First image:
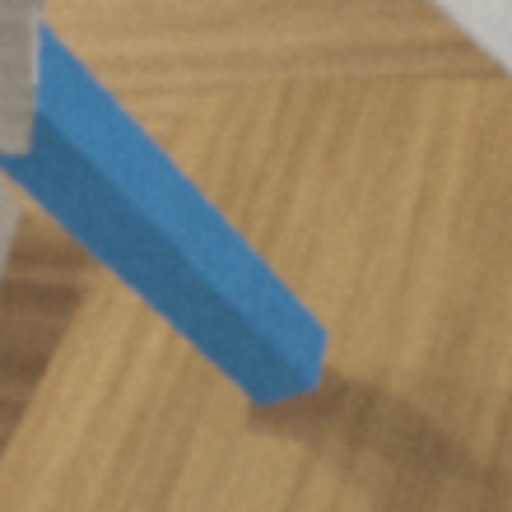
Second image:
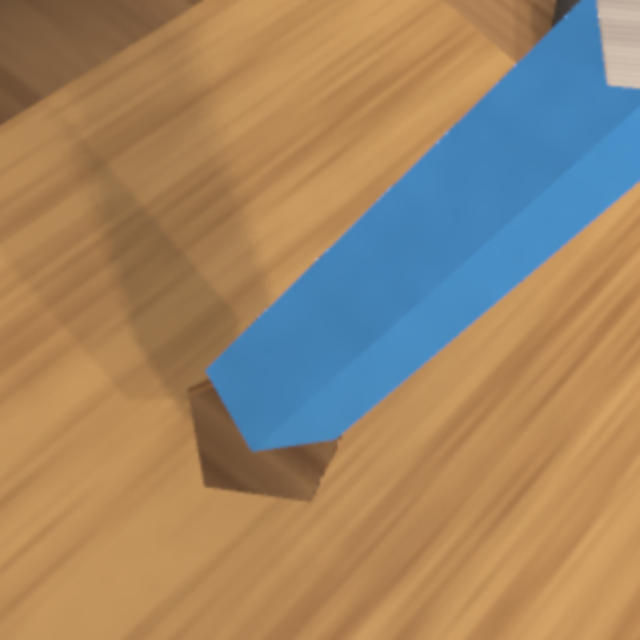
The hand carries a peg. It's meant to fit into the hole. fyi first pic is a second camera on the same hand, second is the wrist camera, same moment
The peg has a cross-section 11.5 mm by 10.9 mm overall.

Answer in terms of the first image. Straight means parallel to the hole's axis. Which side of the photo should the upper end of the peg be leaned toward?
The right.
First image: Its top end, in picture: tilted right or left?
left
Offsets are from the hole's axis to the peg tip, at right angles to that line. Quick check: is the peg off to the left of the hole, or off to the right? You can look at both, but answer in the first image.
It's off to the right.
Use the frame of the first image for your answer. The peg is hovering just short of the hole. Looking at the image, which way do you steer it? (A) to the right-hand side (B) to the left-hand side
B
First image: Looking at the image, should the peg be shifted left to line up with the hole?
Yes
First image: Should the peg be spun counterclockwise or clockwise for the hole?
Clockwise
